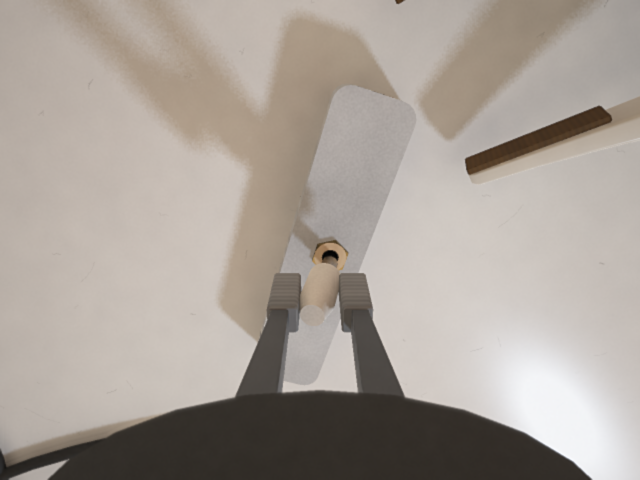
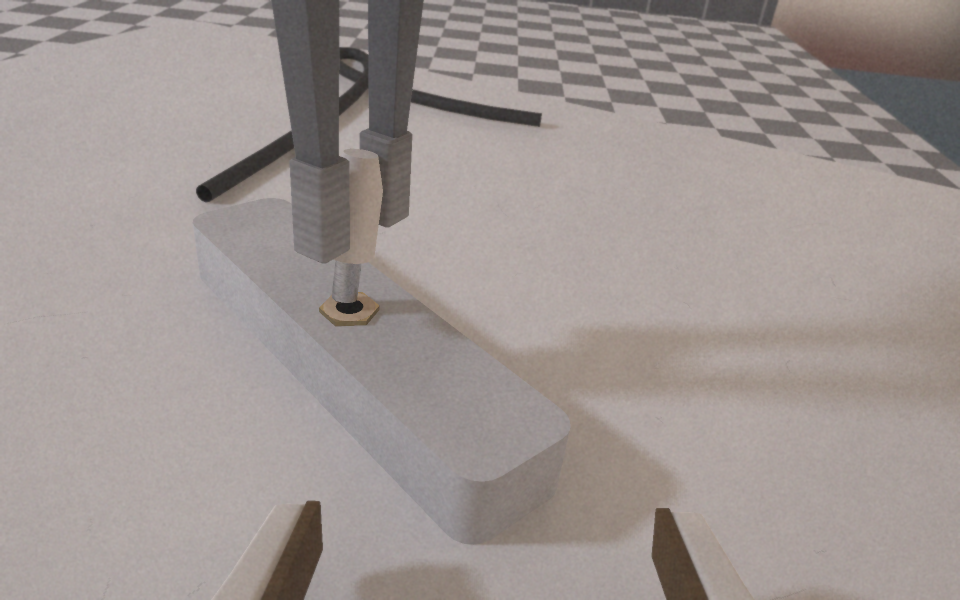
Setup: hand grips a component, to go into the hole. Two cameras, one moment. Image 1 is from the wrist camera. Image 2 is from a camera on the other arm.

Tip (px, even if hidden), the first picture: (330, 262)
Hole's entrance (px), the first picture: (330, 257)
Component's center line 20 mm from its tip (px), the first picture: (320, 292)
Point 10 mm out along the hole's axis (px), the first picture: (330, 270)
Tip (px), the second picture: (344, 300)
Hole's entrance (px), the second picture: (349, 306)
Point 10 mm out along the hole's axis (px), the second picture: (349, 266)
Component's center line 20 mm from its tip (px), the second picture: (354, 213)
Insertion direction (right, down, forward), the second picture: [-0.09, 0.83, 0.55]
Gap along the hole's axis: 1 mm
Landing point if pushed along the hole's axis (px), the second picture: (344, 303)
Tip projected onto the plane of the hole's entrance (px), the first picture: (330, 261)
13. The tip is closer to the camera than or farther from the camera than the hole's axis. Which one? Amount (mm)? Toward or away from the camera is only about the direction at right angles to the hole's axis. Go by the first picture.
1 mm farther
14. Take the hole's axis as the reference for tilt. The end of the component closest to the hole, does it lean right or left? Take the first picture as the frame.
It leans right.
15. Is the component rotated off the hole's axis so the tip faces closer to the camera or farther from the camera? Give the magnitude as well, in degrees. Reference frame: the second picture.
8° closer
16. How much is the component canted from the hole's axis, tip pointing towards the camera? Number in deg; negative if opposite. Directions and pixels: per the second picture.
8
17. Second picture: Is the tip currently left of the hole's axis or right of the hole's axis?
Left
